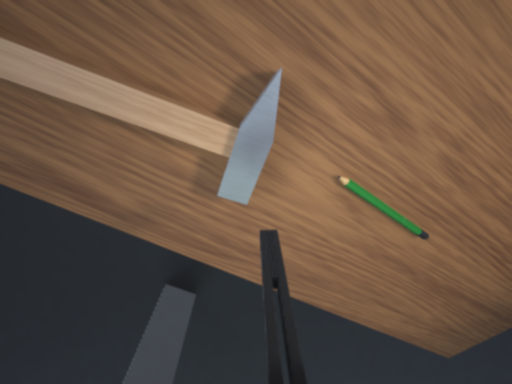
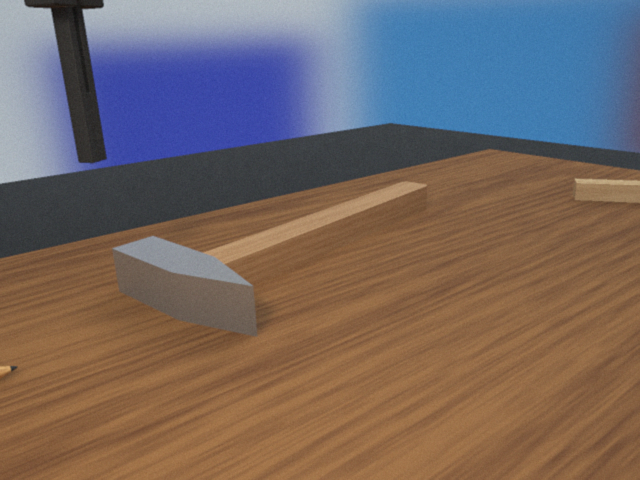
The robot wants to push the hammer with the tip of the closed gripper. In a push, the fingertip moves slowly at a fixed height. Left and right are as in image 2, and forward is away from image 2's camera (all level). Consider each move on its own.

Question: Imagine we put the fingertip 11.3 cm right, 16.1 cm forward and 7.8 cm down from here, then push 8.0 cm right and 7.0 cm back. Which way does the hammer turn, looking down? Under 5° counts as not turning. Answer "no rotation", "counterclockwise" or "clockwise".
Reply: clockwise

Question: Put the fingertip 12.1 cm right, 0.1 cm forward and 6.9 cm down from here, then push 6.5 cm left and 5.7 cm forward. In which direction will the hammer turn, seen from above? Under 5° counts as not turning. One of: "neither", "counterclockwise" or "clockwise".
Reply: counterclockwise

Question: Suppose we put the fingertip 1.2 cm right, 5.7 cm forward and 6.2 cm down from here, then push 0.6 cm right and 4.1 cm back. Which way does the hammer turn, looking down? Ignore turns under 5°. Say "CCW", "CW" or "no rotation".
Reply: CCW

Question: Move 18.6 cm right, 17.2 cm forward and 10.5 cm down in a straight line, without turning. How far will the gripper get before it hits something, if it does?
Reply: About 16.6 cm

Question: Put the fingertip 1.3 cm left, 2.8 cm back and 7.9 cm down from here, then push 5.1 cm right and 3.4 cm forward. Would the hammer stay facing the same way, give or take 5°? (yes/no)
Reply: yes
